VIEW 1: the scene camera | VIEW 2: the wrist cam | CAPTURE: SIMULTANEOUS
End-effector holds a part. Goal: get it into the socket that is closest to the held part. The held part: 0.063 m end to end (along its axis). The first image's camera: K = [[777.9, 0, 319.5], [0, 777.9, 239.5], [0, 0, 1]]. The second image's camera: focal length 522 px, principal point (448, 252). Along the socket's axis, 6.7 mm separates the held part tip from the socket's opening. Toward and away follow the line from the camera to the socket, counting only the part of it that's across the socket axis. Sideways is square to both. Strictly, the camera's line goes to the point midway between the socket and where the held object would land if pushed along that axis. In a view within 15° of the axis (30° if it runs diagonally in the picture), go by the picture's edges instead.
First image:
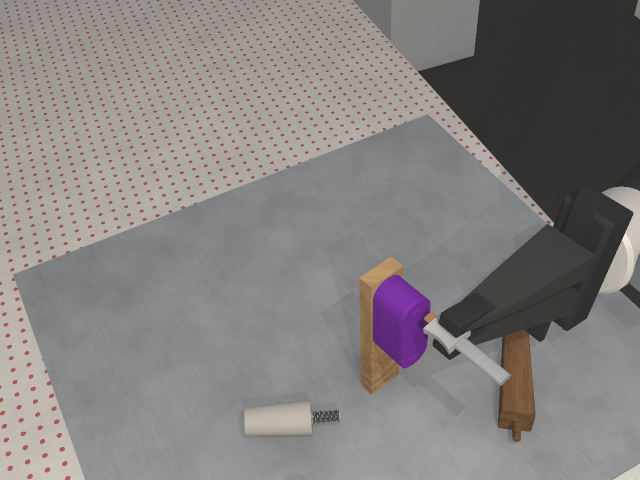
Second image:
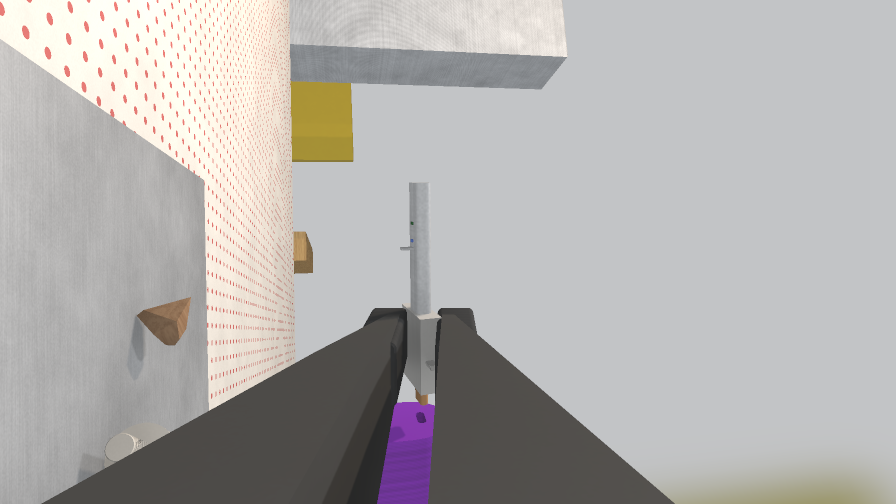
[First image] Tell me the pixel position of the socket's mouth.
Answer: (416, 311)
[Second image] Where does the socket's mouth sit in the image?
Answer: (420, 417)
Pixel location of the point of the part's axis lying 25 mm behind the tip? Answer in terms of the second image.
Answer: (420, 316)
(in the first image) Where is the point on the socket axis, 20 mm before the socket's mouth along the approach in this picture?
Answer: (439, 331)
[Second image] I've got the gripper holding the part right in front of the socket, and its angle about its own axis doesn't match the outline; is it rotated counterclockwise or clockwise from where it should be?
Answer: It's rotated 8.9° counterclockwise from where it should be.
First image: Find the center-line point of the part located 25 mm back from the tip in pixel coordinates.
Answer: (457, 340)
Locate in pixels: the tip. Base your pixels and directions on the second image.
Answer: (421, 400)
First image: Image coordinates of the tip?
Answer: (427, 315)
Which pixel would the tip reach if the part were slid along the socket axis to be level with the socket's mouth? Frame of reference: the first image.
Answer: (419, 309)
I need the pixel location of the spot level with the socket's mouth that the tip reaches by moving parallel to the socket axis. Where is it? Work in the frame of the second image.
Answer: (421, 422)
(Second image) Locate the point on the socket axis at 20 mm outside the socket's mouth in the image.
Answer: (420, 352)
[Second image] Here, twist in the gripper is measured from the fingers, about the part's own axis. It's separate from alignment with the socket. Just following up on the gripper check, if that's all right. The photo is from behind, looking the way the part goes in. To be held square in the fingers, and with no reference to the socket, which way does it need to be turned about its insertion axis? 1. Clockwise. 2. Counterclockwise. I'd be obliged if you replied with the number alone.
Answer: 1
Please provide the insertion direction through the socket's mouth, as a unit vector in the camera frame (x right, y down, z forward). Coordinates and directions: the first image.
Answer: [-0.63, -0.53, 0.56]
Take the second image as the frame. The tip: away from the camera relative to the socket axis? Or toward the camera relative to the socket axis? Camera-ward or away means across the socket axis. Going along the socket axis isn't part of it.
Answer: toward
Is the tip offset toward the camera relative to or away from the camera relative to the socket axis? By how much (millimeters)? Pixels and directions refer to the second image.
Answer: 3.2 mm toward
